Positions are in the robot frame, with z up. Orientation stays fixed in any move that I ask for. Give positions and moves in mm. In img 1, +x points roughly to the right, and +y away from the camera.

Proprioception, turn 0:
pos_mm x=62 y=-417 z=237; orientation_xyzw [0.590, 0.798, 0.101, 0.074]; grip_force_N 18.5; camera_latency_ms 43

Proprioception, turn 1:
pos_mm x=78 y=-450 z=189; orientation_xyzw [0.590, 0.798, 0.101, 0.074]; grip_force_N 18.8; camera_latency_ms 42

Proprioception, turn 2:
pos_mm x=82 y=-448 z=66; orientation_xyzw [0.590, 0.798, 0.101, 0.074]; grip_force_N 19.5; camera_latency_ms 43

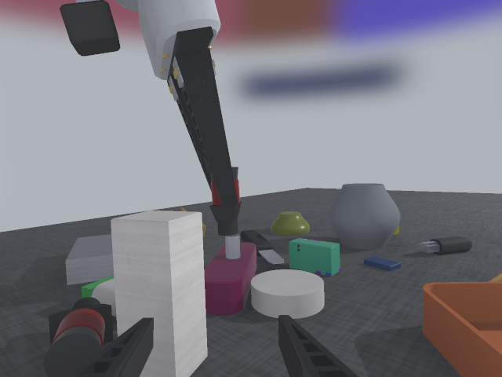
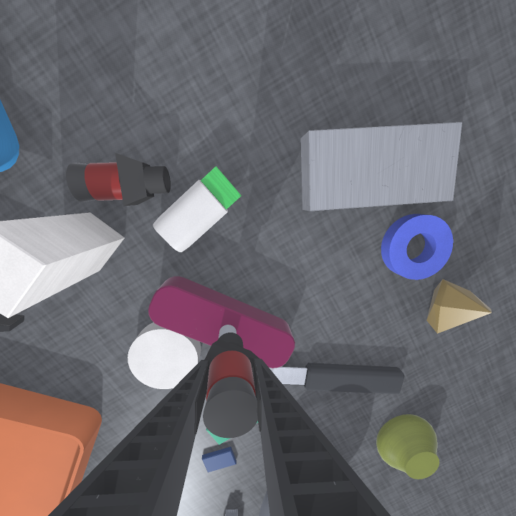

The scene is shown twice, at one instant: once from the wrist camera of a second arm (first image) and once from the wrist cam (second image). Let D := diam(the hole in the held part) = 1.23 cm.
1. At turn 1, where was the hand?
x=78 y=-450 z=189
